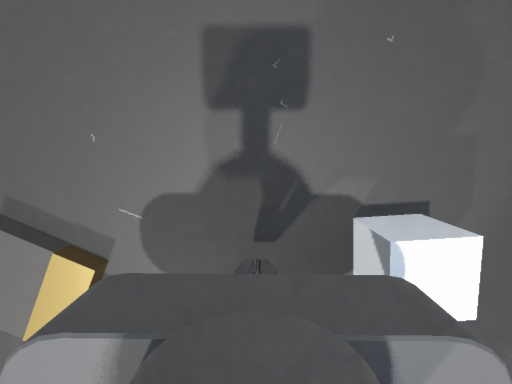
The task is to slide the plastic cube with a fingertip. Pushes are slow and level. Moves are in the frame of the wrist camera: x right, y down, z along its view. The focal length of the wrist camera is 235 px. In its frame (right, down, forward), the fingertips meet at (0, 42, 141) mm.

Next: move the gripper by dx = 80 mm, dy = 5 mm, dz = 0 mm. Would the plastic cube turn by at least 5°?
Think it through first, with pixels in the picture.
The push goes from (255, 261) to (389, 269).
In the picture, it goes mostly right.
The center of mass is at (406, 261). Projected to the push's height, it's at (394, 253).
The push's line passes below the center of mass.
Pushing right, below the center of mass, turns it counterclockwise.
Answer: Yes.

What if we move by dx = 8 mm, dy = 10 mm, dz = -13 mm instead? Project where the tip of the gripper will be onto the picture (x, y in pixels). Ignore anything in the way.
(270, 287)

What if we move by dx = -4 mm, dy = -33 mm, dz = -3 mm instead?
(248, 207)

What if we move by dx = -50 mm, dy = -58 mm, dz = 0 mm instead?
(172, 165)
